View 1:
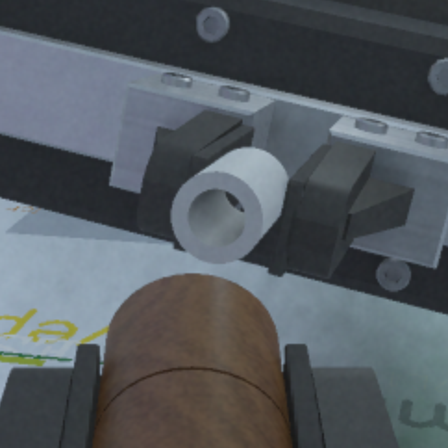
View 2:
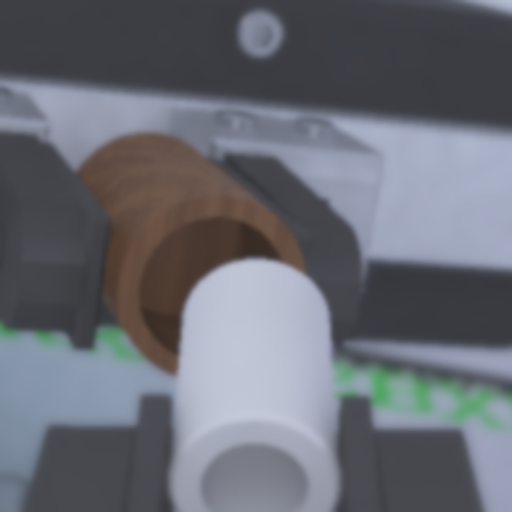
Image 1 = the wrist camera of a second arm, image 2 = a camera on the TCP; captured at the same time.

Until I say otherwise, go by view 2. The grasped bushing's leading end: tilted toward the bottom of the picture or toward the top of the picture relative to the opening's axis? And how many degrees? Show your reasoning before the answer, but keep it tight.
Leading end at [256, 324]
10 mm back along its center line: [255, 418]
If it were straight, that would be at [307, 381]
The difference has a component of 36.1 px toward the bottom of the picture
At about 17.49 px/mm, that's 36.1 / 17.49 = 2.1 mm
Its back end leans asin(2.1 / 10) = 12° that way, so its leading end points toward the top of the picture
So: 12 degrees up
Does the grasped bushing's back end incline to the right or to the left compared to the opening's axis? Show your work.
Leading end at [256, 324]
10 mm back along its center line: [255, 418]
If it were straight, that would be at [307, 381]
The difference has a component of 48.9 px to the left
At about 18.0 px/mm, that's 48.9 / 18.0 = 2.7 mm
Its back end leans asin(2.7 / 10) = 16° that way, so its leading end points to the right
So: left
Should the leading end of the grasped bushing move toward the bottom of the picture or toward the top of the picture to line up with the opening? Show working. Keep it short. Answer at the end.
Leading end at [256, 324], opening at [213, 290]
Gap along the axis ≈ 17.4 mm
Pushed straight in, it lands at [188, 248]
Its miss has a component of 44.0 px toward the top of the picture
Scale that way ≈ 13.66 px/mm
Offset = 44.0 / 13.66 = 3.2 mm
So: down
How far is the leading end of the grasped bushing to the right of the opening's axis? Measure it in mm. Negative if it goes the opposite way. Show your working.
Leading end at [256, 324], opening at [213, 290]
Gap along the axis ≈ 17.4 mm
Pushed straight in, it lands at [188, 248]
Its miss has a component of 24.6 px to the left
Scale that way ≈ 13.88 px/mm
Offset = 24.6 / 13.88 = 1.8 mm
So: -1.8
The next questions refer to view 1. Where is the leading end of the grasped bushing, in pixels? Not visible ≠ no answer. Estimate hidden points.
[216, 218]
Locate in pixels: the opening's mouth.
[192, 349]
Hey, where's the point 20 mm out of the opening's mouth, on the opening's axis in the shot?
[192, 233]
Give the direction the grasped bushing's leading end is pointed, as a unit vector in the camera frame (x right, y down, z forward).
[-0.24, 0.25, -0.94]
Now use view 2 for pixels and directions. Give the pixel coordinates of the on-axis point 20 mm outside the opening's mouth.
[297, 387]
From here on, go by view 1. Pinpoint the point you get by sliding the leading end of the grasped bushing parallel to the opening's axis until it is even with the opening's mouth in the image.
[220, 317]
